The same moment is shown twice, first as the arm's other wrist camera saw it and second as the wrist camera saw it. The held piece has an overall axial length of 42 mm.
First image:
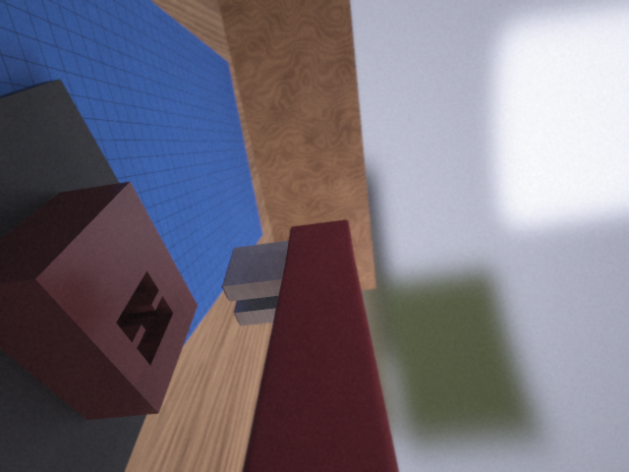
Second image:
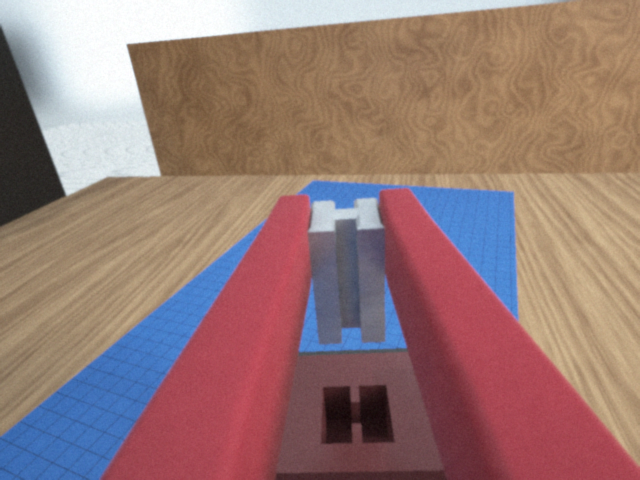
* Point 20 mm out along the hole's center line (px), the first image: (201, 310)
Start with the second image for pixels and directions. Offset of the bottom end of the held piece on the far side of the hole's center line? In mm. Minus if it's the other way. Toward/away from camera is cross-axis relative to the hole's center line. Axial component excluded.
10.5
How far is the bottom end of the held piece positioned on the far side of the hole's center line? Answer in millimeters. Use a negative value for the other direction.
10.5
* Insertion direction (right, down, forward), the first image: [-0.99, 0.13, 0.08]
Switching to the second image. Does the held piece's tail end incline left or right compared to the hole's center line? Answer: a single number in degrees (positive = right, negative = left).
0.0
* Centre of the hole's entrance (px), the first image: (148, 317)
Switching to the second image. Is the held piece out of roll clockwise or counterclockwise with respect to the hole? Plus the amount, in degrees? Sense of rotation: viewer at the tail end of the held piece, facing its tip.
Clockwise, 0.1°
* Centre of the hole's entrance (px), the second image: (355, 412)
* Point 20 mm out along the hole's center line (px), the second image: (353, 370)
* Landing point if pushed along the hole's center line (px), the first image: (159, 295)
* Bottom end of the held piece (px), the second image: (350, 324)
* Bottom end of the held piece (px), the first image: (235, 286)
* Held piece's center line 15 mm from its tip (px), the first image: (273, 281)
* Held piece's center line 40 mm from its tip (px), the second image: (345, 217)
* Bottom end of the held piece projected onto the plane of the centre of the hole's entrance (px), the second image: (354, 389)
